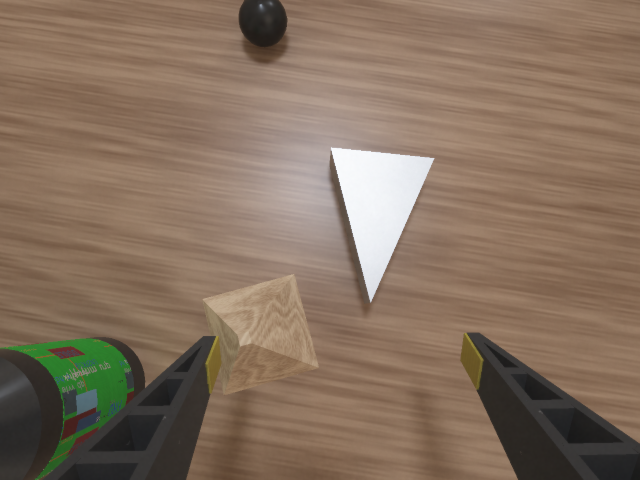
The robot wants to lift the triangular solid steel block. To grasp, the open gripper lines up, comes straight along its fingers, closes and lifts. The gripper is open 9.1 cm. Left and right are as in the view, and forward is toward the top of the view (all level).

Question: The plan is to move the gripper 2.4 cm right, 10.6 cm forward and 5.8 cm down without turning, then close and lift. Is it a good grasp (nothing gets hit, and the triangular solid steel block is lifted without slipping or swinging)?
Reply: No
